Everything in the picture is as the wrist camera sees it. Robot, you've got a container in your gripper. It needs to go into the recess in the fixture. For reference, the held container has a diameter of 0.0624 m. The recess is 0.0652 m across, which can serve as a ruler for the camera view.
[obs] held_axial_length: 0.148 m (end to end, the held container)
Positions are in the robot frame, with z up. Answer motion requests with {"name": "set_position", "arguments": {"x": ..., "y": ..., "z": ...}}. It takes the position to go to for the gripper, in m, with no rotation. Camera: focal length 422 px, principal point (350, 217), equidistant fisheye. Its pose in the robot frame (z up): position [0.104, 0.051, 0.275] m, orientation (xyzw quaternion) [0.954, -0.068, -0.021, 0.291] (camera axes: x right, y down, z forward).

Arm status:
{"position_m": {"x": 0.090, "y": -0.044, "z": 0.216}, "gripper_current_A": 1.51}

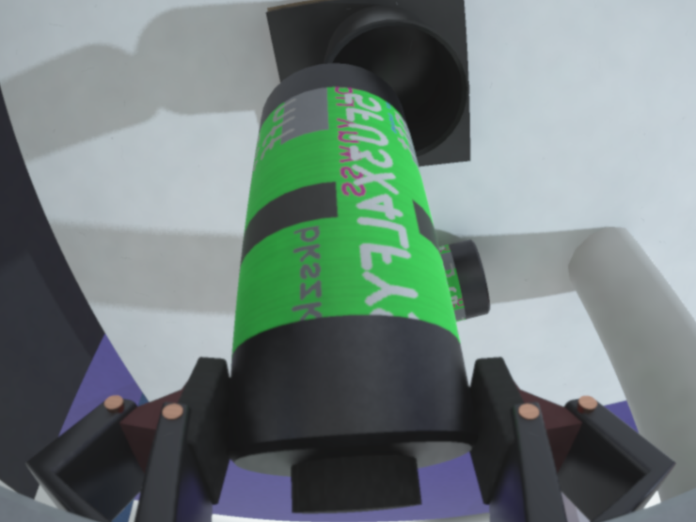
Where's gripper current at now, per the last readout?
1.51 A
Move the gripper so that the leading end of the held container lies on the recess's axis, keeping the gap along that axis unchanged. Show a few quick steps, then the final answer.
Now at {"x": 0.090, "y": -0.044, "z": 0.216}
Move by {"x": 0.029, "y": 0.005, "z": 0.000}
x: 0.090 + 0.029 = 0.119
y: -0.044 + 0.005 = -0.039
z: 0.216 + 0.000 = 0.216
=> {"name": "set_position", "arguments": {"x": 0.119, "y": -0.039, "z": 0.216}}
